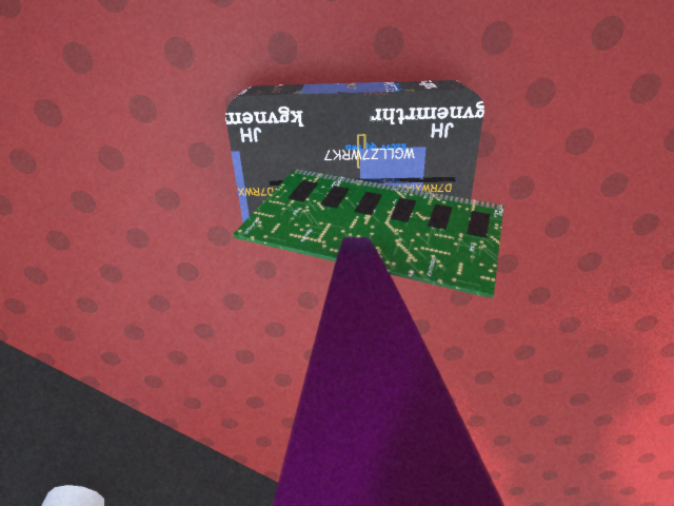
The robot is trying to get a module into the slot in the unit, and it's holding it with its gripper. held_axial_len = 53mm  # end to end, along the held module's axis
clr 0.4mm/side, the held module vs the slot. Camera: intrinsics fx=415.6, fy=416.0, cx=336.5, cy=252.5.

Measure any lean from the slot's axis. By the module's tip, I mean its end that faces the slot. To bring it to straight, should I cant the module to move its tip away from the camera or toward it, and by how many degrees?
Tip away from the camera, 4.1°

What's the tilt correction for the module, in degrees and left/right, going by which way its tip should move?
20.2° left

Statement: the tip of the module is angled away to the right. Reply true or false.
true

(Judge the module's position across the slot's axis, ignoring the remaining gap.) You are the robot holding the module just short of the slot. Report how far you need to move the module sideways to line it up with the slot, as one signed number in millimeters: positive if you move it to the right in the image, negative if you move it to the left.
-12.9 mm

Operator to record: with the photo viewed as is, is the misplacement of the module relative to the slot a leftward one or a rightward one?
Rightward

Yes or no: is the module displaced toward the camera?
Yes

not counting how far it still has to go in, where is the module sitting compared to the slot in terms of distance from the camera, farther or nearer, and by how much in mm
nearer, 5.3 mm

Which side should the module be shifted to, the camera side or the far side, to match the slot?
The far side, 5.3 mm.

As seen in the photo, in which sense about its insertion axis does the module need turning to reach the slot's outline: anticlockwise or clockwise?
anticlockwise

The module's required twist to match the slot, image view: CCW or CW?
CCW

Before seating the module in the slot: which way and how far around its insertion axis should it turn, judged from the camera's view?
counterclockwise 2.8°
